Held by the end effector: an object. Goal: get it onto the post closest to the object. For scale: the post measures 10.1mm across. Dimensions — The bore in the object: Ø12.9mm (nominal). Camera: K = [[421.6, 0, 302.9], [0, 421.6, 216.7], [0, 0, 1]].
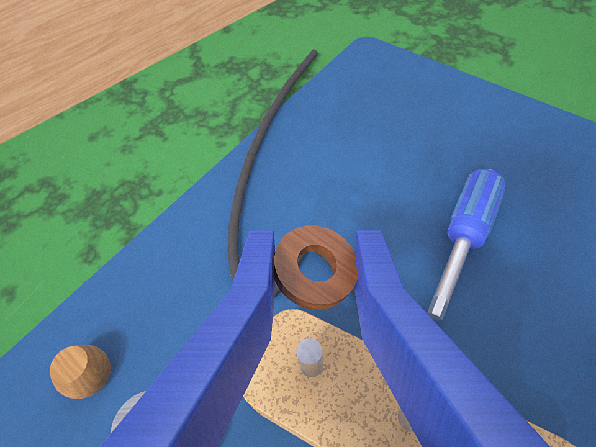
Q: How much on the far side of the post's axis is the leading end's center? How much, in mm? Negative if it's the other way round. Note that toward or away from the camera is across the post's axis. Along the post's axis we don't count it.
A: +14
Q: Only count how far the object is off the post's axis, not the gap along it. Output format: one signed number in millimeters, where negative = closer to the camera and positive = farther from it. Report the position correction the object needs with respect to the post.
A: -14
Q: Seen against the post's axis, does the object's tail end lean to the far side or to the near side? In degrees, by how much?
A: 3° to the near side
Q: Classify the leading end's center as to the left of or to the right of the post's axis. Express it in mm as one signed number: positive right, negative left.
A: +6
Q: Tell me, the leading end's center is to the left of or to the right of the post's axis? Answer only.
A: Right
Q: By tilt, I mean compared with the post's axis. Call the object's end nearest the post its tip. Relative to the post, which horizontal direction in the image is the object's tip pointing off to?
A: Left
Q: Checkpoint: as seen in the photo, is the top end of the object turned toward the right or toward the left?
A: right
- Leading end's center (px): (313, 269)
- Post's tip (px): (309, 351)
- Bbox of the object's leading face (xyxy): [272, 233, 353, 309]
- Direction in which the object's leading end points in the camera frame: [-0.21, 0.52, 0.82]
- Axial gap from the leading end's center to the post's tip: 41 mm
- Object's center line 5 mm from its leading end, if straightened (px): (312, 262)
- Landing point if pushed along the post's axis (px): (318, 314)
